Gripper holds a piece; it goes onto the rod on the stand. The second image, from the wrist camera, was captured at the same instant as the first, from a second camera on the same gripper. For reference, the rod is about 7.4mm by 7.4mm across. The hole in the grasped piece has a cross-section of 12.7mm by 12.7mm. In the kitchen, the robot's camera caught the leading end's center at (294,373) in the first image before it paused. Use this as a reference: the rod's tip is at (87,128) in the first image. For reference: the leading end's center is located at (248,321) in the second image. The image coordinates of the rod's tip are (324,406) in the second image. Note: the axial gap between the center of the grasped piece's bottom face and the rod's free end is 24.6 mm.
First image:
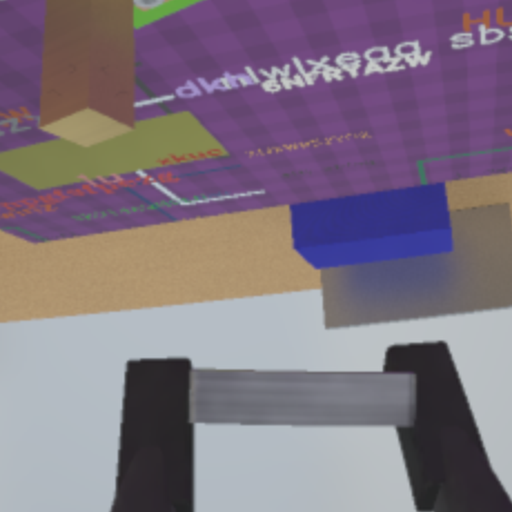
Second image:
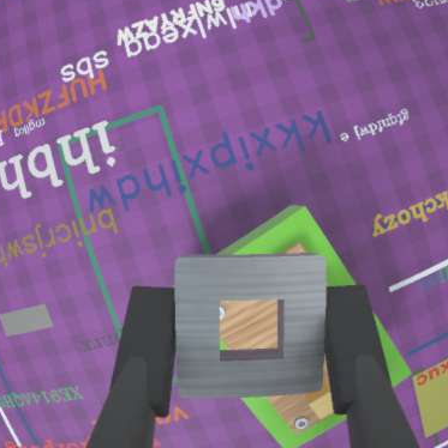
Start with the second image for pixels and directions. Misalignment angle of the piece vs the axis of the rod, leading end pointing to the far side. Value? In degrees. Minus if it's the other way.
1

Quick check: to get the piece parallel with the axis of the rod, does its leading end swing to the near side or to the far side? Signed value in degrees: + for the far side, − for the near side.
-1

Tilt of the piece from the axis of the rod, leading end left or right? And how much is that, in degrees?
Left, 5°

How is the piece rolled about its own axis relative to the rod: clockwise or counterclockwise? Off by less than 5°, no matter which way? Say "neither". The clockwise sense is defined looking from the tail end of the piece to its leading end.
Clockwise

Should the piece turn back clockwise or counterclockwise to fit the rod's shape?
counterclockwise

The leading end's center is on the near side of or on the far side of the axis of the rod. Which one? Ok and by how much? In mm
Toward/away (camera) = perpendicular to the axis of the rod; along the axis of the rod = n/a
Near side, 42.8 mm

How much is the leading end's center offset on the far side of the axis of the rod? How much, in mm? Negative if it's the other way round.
-42.8

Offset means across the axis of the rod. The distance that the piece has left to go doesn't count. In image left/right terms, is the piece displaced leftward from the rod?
Yes

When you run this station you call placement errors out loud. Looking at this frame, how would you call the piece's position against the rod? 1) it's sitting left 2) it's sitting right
1
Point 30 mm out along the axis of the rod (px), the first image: (89,411)
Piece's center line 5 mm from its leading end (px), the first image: (293,407)
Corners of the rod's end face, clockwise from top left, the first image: (39,128), (88,108), (134,129), (86,147)
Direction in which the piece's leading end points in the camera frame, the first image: [0.04, -0.98, 0.20]
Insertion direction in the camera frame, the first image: [-0.04, -0.97, 0.25]
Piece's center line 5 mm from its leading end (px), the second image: (250,328)
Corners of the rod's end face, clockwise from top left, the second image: (308,404), (329,391), (340,407), (320,419)
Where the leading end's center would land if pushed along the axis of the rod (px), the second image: (245,295)
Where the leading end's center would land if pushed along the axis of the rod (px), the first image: (283,216)
